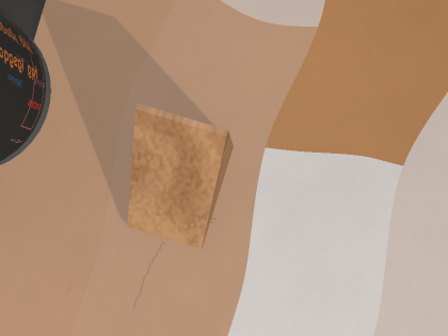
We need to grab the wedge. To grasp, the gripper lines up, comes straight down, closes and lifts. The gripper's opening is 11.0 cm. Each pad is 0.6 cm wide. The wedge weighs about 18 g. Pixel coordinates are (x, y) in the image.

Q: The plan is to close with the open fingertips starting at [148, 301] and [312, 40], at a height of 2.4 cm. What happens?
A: It slips out as the fingers close.
